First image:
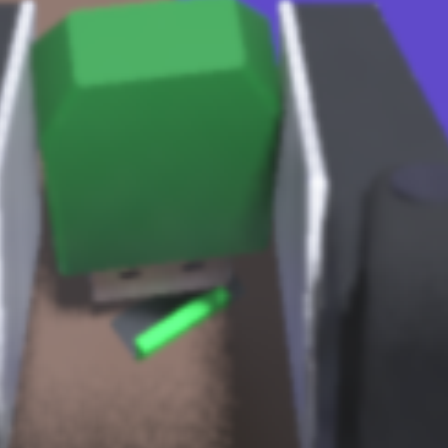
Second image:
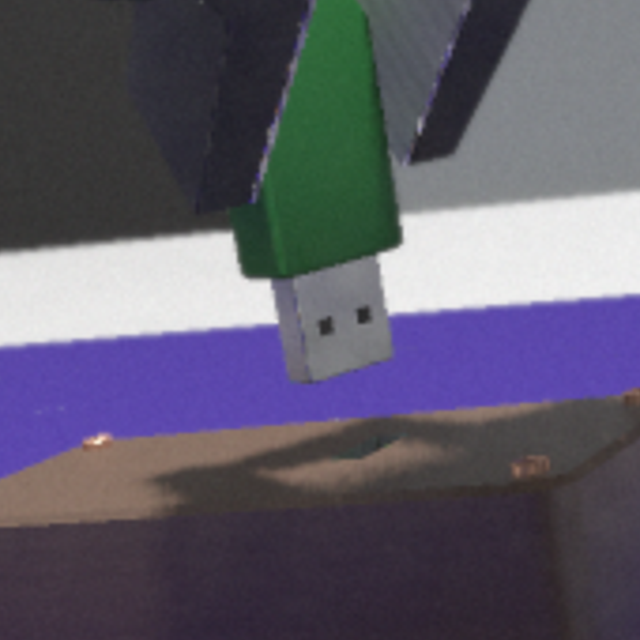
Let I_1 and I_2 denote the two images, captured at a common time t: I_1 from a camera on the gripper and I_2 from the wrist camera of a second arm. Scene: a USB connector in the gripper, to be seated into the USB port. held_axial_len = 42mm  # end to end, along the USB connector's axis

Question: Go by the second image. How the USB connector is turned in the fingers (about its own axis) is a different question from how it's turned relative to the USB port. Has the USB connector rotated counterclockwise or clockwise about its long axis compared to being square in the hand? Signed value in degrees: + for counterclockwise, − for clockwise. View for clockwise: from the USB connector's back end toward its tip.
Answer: 8
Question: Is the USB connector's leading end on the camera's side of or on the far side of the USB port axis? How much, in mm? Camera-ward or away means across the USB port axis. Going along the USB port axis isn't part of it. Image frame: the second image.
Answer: Camera's side, 1.2 mm
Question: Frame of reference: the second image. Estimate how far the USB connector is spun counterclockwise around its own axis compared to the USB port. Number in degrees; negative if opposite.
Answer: -27
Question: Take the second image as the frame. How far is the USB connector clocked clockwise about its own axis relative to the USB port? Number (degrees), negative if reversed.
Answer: 27
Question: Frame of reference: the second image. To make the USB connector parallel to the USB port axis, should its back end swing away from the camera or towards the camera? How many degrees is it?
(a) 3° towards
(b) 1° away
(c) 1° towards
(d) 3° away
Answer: d
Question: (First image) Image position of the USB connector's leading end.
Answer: (158, 270)
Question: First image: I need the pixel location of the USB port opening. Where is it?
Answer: (178, 307)
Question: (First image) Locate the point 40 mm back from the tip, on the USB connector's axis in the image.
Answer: (155, 55)
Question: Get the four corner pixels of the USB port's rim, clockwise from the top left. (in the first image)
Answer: (107, 322), (217, 252), (248, 292), (137, 363)
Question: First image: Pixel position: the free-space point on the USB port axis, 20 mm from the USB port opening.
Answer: (184, 214)
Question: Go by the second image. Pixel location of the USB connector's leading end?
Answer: (342, 370)
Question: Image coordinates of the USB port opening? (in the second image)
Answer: (369, 446)
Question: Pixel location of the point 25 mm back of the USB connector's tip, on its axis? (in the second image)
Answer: (302, 142)
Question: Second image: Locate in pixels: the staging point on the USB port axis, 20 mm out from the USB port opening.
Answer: (339, 271)
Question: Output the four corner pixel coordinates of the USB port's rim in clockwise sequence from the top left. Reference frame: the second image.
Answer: (326, 461), (374, 435), (411, 432), (364, 458)
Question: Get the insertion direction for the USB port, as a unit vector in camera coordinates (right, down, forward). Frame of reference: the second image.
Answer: [0.17, 0.93, 0.31]
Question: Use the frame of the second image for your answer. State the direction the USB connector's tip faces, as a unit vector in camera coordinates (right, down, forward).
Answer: [0.17, 0.92, 0.36]
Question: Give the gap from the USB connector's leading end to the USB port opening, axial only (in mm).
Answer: 9.3 mm
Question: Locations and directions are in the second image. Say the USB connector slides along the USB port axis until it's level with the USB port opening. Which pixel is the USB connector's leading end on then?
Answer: (356, 451)
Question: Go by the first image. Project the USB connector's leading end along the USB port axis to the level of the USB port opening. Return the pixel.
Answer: (157, 310)
